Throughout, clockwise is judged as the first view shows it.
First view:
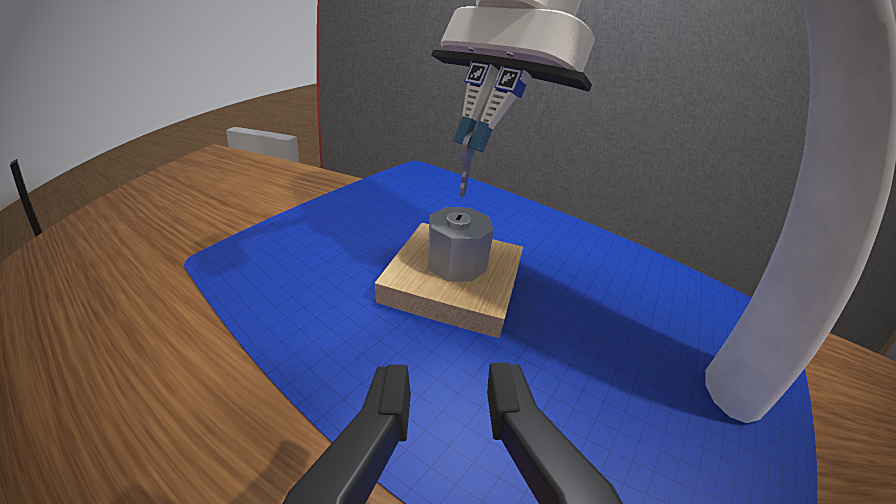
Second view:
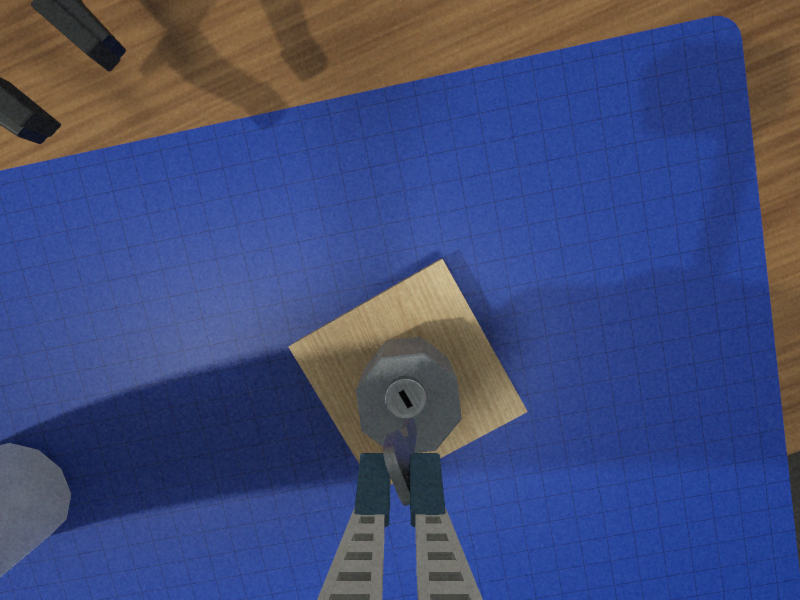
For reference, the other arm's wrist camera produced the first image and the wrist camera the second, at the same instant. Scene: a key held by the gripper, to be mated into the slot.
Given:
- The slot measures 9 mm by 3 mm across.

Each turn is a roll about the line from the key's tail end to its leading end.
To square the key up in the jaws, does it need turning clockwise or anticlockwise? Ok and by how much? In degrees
Clockwise, 22 degrees

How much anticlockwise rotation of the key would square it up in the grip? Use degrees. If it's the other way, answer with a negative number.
-22
